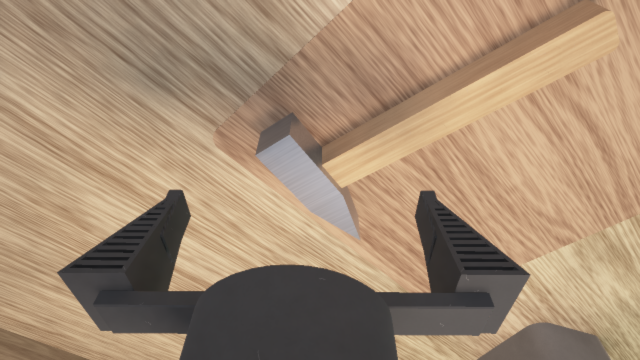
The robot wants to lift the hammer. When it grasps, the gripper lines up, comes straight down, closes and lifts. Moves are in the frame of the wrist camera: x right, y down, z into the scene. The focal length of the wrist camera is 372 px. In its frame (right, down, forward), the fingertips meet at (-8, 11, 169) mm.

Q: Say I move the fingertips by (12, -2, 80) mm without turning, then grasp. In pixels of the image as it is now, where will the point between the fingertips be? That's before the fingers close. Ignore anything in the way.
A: (325, 193)

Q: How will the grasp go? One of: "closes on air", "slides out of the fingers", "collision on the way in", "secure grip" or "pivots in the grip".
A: secure grip

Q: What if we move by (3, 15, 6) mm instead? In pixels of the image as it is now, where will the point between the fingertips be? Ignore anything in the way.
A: (307, 234)

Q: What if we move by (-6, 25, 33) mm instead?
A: (293, 245)

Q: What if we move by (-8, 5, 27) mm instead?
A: (289, 210)

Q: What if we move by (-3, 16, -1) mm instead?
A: (294, 239)

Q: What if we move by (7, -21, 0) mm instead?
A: (318, 156)

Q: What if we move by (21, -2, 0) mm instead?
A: (348, 199)

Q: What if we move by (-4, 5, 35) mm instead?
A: (298, 208)

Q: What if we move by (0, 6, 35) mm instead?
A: (305, 211)
